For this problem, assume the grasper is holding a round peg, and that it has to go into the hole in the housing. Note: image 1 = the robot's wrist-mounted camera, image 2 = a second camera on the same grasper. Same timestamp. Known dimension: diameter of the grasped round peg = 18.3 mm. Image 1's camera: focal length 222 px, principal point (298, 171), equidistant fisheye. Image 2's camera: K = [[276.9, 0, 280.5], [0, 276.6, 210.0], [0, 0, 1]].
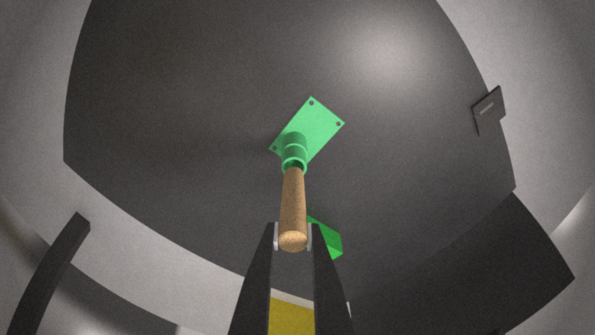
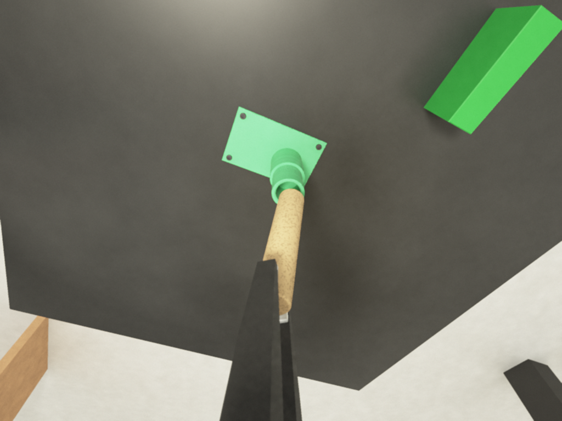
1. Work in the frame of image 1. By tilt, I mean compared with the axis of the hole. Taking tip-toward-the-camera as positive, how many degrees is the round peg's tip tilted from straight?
-8.2 degrees

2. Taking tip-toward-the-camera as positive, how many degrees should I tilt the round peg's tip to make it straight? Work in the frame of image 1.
8.2 degrees

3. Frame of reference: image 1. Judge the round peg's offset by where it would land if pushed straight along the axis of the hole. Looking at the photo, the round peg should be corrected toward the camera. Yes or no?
Yes

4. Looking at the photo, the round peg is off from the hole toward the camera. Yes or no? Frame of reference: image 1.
No
